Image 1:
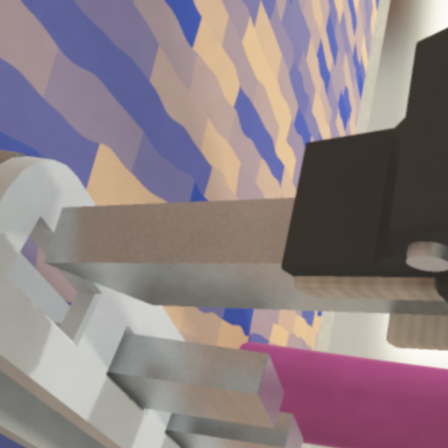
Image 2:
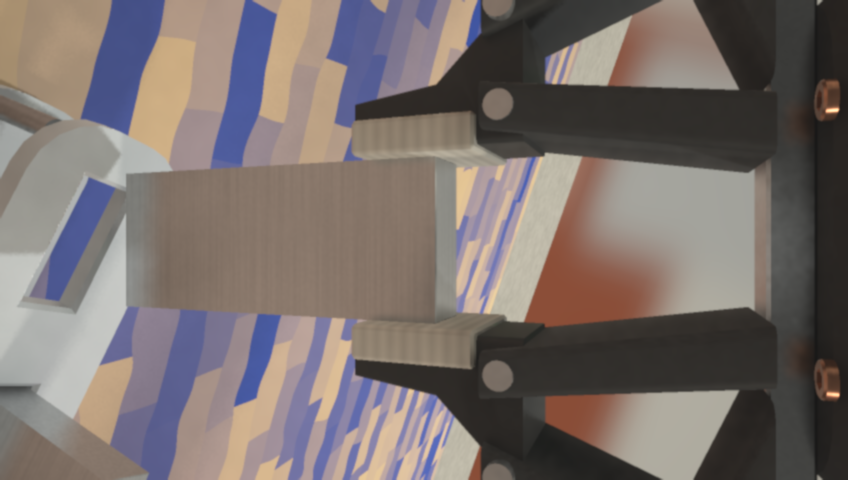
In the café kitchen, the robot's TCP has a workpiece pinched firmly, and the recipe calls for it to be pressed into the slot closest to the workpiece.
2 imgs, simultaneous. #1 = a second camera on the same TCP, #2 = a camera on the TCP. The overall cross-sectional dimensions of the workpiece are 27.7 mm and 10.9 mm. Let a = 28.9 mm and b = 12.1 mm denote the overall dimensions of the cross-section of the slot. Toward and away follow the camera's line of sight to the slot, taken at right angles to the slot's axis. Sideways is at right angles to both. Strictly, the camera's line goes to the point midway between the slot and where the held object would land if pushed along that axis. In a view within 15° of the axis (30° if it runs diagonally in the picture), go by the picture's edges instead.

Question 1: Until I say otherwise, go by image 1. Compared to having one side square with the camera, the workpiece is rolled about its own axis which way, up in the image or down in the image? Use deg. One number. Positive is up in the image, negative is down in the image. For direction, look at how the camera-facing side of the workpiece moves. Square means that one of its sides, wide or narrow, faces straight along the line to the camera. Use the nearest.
+19.8

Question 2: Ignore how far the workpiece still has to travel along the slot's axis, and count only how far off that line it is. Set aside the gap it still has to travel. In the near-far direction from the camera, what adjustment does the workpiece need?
Move it farther from the camera.

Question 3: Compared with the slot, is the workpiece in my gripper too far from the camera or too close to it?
It's too close to the camera.

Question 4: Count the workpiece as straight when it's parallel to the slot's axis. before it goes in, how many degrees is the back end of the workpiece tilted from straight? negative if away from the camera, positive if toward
+19.3°

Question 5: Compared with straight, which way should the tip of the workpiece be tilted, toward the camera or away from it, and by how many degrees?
Toward the camera, 19.3°

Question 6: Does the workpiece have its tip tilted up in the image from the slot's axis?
no

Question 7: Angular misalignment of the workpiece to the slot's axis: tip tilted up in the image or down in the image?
down

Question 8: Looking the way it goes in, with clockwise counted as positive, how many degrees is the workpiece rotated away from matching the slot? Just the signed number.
-13.9
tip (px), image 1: (110, 260)
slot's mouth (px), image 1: (59, 286)
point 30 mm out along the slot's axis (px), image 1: (199, 306)
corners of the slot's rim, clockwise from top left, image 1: (40, 222), (98, 294), (76, 341), (10, 275)
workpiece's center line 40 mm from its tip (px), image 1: (279, 260)
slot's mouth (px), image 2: (80, 245)
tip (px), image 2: (146, 239)
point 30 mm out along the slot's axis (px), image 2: (178, 297)
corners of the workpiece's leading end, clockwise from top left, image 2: (125, 173), (166, 178), (166, 301), (125, 306)
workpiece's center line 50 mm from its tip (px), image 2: (348, 239)
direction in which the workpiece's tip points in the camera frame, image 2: [-0.93, 0.00, 0.37]
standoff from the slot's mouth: 12 mm
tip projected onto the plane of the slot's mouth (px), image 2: (109, 221)
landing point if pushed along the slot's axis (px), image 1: (53, 252)
